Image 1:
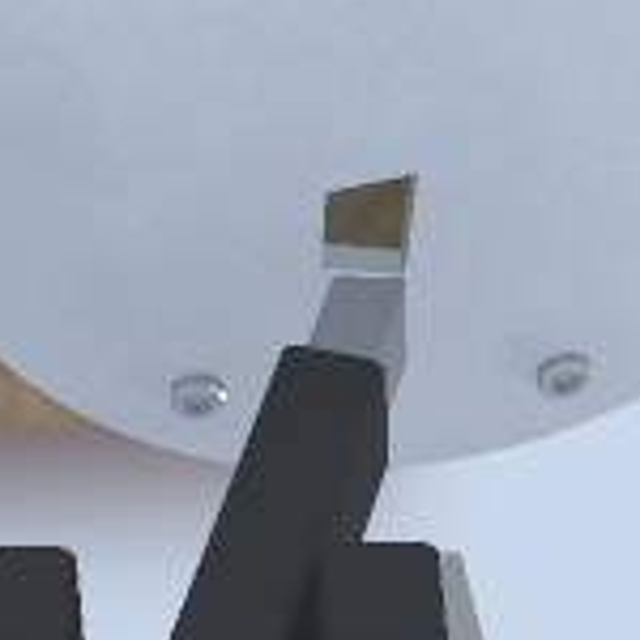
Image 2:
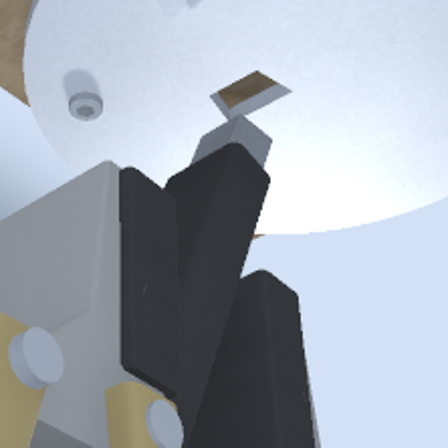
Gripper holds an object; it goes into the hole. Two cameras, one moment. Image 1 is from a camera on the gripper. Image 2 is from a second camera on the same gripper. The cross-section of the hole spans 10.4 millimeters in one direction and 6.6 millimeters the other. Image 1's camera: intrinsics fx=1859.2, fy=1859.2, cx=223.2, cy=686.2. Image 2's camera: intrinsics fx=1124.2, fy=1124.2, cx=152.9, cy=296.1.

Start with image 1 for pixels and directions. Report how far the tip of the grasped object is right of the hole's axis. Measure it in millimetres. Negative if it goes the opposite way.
-1
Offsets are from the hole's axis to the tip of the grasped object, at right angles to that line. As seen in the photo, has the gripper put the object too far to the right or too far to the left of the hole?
It has put it too far to the left.
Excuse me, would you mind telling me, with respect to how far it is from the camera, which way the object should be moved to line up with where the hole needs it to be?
Nearer the camera
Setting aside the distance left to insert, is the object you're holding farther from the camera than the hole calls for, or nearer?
Farther
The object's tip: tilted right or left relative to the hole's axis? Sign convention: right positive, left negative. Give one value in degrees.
23
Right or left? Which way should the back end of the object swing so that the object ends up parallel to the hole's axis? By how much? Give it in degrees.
23° right
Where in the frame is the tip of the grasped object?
(371, 311)
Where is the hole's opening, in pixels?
(367, 228)
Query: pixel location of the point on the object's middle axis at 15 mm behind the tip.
(314, 469)
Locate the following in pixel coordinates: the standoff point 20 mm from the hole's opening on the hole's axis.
(401, 435)
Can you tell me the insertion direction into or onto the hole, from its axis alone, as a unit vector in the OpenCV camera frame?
[-0.08, -0.85, 0.53]
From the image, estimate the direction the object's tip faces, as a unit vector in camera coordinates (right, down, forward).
[0.31, -0.84, 0.45]
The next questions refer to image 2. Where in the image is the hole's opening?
(247, 95)
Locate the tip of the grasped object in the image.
(234, 138)
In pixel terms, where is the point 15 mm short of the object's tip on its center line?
(207, 209)
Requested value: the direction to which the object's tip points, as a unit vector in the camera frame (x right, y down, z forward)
[0.27, -0.68, 0.69]
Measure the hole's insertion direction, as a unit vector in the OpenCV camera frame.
[-0.02, -0.86, 0.50]
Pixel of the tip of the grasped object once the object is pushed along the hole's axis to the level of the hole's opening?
(231, 102)
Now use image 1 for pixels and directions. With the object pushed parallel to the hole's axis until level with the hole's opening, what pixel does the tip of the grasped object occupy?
(361, 251)
